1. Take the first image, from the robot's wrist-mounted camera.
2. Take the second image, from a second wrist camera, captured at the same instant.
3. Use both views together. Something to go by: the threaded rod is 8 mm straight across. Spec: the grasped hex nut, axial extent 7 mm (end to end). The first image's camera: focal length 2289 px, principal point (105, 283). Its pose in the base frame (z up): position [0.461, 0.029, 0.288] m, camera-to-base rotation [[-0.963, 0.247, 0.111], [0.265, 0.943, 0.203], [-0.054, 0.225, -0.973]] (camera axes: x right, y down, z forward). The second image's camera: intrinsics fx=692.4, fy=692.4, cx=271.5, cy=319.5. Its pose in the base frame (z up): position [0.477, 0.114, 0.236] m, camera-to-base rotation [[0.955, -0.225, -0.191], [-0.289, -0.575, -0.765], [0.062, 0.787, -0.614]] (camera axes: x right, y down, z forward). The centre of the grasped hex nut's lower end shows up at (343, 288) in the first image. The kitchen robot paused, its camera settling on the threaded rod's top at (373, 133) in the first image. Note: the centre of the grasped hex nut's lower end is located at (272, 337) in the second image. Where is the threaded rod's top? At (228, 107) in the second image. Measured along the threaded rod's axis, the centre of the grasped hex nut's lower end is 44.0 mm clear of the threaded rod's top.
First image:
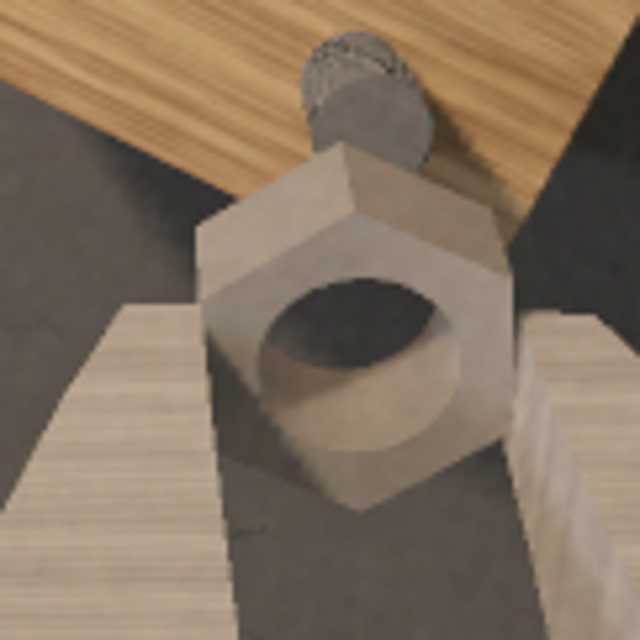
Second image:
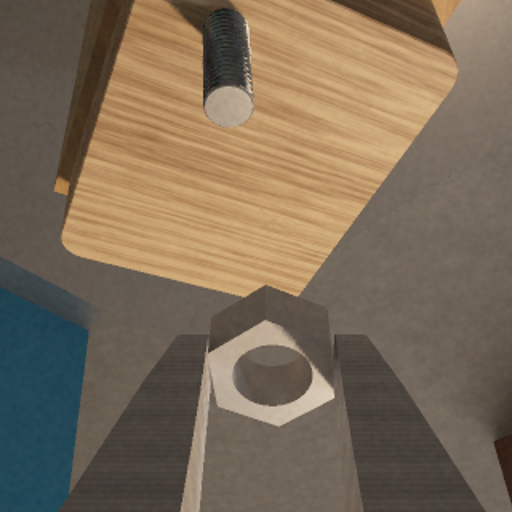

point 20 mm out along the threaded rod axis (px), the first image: (394, 191)
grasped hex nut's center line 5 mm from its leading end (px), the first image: (354, 345)
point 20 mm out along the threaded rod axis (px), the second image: (232, 196)
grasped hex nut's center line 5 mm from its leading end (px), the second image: (272, 365)
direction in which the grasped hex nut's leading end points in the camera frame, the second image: [0.00, -0.59, 0.81]
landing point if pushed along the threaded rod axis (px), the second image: (254, 106)
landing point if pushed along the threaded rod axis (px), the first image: (310, 131)
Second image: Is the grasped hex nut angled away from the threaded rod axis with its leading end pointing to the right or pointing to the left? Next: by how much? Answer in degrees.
3° right
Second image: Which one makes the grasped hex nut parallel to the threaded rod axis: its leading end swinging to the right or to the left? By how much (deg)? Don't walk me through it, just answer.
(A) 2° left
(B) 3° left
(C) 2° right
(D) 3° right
B
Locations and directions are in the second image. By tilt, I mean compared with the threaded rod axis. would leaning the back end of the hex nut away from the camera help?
yes
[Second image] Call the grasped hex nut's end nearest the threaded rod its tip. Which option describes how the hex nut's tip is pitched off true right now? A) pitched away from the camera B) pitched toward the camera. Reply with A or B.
A
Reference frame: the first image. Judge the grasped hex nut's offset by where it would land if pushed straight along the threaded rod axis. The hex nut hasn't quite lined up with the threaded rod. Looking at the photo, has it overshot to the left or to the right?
It has overshot to the left.
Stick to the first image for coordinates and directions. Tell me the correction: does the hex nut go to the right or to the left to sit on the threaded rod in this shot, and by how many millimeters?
To the right, 3.9 millimeters
